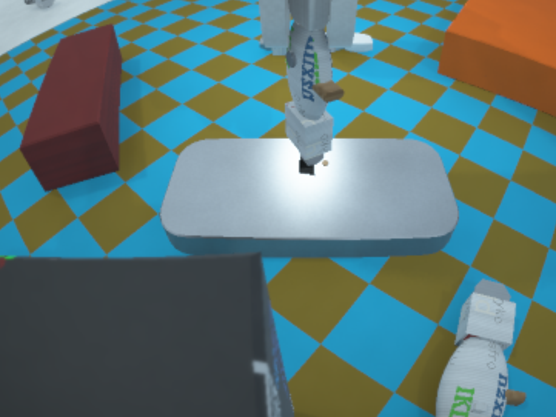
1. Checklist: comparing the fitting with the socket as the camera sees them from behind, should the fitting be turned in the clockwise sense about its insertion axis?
Yes
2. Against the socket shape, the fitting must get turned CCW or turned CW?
CW
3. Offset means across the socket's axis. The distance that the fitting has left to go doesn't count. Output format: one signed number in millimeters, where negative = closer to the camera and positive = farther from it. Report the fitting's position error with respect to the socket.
-1.7
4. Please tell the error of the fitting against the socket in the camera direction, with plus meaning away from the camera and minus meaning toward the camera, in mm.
-1.7 mm
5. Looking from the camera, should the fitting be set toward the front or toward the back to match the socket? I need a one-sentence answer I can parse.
It should be set toward the back.
